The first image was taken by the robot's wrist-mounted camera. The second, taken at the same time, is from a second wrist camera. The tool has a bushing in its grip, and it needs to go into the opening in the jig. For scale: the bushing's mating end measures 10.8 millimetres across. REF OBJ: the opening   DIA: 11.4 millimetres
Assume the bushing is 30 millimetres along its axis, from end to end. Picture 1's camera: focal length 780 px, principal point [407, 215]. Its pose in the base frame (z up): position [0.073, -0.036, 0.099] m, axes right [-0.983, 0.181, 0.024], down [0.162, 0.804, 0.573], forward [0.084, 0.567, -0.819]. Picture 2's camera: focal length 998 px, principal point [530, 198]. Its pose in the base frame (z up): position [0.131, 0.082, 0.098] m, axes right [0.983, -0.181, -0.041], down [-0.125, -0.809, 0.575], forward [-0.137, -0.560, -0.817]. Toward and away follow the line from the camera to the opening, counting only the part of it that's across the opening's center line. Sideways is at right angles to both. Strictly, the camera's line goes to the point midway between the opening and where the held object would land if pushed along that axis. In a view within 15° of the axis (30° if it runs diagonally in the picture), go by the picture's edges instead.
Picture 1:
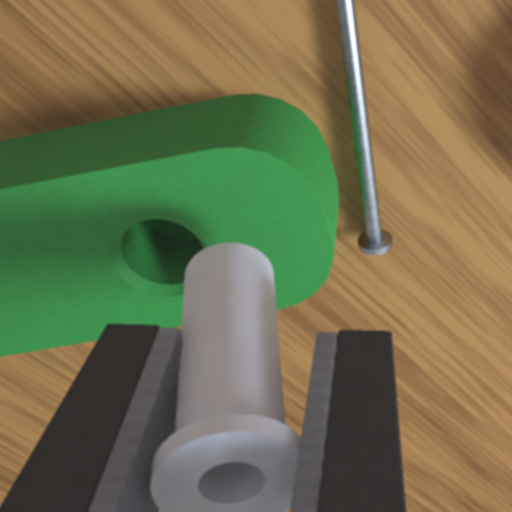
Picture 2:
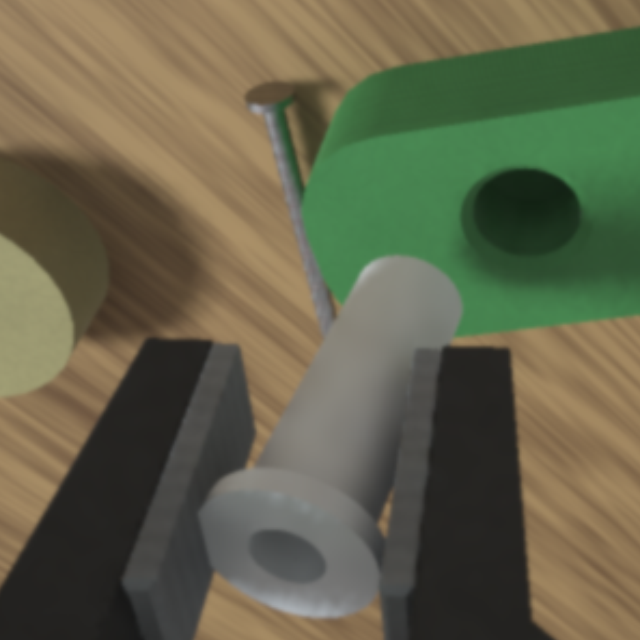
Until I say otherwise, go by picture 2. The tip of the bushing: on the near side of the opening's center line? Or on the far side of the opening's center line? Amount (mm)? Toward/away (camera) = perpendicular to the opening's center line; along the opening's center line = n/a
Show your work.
Picture 2: tip at [409, 299], opening at [526, 220]
Picture 1: tip at [229, 277], opening at [161, 258]
Let g be the gap along the axis, d the offset away from picture 2's camera, and s the offset to the right in picture 2
s ≈ -10.5 mm
In picture 2 it looks 8.6 mm out along the axis: 0.59 g + 0.8 d + 0.07 s = 8.6
In picture 1 it looks -0.4 mm out along the axis: 0.65 g - 0.72 d + 0.22 s = -0.4
Solving: g = 8.7 mm, d = 5.2 mm
So: 5.2 mm to the far side

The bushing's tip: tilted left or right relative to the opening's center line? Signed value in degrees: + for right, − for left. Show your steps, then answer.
Tip at [409, 299]
30 mm back along its center line: [287, 555]
If it were straight, that would be at [352, 566]
The difference has a component of 67.1 px left
At about 13.59 px/mm, that's 67.1 / 13.59 = 4.9 mm
Its back end leans asin(4.9 / 30) = 9° that way, so its tip points right
So: 9
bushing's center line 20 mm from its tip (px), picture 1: [231, 400]
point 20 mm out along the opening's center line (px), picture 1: [120, 366]
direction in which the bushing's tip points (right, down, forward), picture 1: [-0.19, -0.58, 0.80]
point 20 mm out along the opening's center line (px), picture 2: [516, 357]
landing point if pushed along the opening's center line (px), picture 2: [420, 245]
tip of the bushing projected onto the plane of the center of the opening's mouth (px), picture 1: [240, 235]

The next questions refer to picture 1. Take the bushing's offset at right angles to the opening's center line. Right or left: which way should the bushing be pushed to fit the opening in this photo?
It should be pushed to the left.

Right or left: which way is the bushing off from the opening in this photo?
It's off to the right.
